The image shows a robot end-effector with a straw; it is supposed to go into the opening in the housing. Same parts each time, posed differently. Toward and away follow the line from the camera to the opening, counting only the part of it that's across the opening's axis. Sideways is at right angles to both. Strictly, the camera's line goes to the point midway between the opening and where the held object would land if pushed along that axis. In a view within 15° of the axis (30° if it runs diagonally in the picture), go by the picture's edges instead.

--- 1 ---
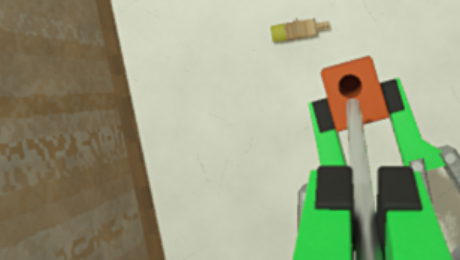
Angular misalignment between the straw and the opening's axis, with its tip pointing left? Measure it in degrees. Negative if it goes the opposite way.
+1
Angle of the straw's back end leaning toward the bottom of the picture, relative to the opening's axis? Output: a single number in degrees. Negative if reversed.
+8
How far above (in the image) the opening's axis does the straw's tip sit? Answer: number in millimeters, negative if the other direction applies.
-5.1
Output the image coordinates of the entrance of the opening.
(350, 86)
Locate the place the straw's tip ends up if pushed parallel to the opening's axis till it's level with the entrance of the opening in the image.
(352, 97)
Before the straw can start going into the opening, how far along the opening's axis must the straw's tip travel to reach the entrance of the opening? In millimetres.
Hard to tell when looking along the axis: probably 18 to 43 mm. A side view would settle it.

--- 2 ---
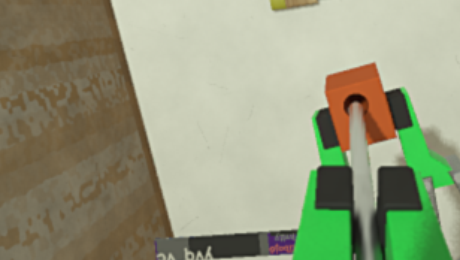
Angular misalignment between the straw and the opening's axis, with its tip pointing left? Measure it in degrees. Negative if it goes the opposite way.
0
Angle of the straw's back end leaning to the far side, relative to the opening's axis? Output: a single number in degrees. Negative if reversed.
-1
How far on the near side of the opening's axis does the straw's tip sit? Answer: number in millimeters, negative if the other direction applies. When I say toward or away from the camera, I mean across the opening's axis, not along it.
+1.7
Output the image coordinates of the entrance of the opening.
(356, 105)
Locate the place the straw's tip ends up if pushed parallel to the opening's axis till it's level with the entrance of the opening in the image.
(355, 101)
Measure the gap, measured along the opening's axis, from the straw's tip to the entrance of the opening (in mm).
11.0 mm

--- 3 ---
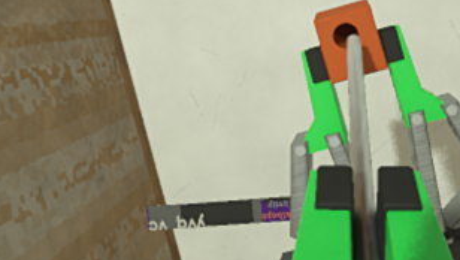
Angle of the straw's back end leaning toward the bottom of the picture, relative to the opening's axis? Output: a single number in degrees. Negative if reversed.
+17
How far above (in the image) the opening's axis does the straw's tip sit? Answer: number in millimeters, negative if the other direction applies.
-0.3
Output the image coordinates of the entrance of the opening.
(345, 35)
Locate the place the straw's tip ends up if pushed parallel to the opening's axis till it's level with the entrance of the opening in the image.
(352, 36)
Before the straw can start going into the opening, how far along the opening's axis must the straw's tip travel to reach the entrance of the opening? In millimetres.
Hard to tell when looking along the axis: probably 6 to 30 mm. A side view would settle it.

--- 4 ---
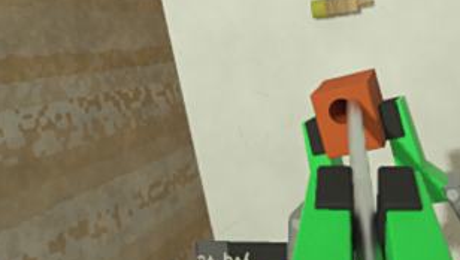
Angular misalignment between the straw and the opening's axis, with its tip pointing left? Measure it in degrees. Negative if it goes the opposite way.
+9
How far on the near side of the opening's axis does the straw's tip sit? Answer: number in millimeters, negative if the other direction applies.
+5.0
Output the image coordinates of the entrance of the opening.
(341, 111)
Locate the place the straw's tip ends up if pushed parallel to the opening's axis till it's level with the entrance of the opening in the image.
(353, 104)
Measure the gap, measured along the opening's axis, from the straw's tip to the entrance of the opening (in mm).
0.6 mm

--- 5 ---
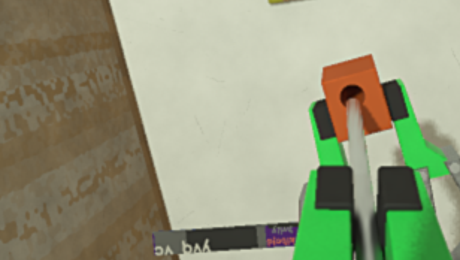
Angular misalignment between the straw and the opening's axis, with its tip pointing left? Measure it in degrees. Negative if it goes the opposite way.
0
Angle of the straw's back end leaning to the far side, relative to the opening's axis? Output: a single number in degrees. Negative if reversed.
0
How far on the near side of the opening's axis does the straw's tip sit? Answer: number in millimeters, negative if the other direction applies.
0.0
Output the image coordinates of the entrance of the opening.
(352, 96)
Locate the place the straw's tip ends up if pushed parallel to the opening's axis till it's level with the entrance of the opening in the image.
(352, 96)
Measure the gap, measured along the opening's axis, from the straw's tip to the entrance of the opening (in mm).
12.6 mm

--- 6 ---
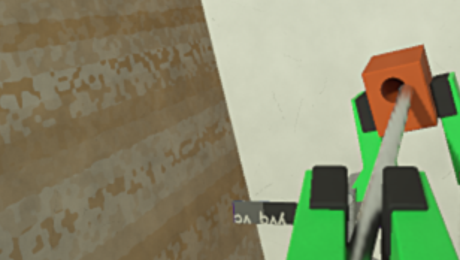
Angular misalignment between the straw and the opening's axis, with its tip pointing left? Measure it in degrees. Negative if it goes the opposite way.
0
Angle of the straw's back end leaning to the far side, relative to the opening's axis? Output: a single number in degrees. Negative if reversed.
+2
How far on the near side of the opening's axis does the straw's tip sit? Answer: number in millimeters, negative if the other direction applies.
+2.2
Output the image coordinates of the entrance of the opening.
(393, 90)
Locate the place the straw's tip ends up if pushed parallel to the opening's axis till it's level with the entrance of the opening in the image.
(407, 89)
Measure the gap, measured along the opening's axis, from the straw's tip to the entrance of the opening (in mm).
2.6 mm

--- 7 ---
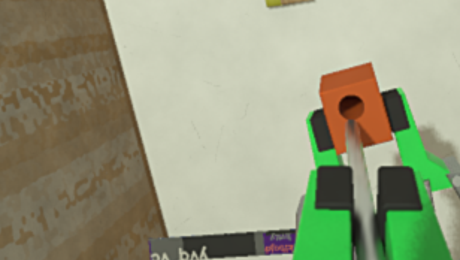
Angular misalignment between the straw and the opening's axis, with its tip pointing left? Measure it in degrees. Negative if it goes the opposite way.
+1
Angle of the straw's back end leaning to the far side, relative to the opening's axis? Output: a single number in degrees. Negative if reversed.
-5
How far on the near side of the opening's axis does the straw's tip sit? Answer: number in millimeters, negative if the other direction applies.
-6.4
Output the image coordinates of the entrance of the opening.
(351, 107)
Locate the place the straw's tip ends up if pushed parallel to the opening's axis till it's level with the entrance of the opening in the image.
(351, 122)
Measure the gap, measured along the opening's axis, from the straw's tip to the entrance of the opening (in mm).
4.5 mm
